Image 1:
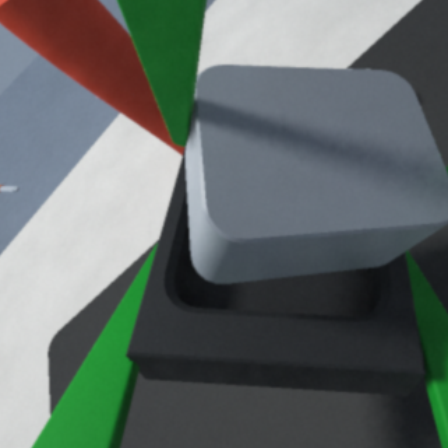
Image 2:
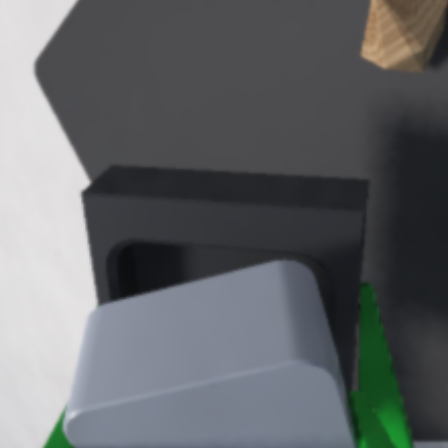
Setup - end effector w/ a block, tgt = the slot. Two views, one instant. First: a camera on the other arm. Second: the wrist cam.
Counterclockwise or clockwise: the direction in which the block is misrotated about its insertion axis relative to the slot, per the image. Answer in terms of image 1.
counterclockwise
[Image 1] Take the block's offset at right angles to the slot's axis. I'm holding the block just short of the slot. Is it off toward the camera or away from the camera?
It's off away from the camera.
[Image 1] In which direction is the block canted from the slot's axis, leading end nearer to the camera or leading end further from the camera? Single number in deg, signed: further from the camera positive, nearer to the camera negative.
+11
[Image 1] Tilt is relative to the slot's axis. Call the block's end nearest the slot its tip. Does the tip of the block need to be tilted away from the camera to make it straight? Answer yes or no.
no
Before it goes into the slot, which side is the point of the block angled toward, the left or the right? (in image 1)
It's angled toward the left.
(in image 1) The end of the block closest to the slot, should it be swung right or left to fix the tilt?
It should be swung right.
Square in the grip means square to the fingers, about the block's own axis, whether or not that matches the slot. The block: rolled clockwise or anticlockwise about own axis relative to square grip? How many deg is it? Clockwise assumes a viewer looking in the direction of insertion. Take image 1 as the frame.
17 degrees anticlockwise
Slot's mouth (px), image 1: (279, 234)
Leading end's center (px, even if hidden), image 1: (290, 197)
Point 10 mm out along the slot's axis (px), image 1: (279, 212)
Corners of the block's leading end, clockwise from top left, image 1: (186, 136), (359, 134), (399, 262), (195, 285)
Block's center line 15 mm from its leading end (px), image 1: (307, 169)
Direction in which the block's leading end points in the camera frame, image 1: [-0.24, 0.53, 0.81]
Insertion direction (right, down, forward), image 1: [0.01, 0.69, 0.72]
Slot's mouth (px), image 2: (218, 324)
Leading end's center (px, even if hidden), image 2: (215, 343)
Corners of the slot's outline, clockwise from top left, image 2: (109, 243), (329, 262), (321, 402), (127, 374)
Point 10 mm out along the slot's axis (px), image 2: (207, 348)
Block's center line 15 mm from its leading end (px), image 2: (216, 397)
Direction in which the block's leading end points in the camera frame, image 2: [-0.02, -0.60, 0.80]
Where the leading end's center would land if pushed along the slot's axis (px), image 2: (228, 314)
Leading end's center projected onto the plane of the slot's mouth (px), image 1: (289, 223)
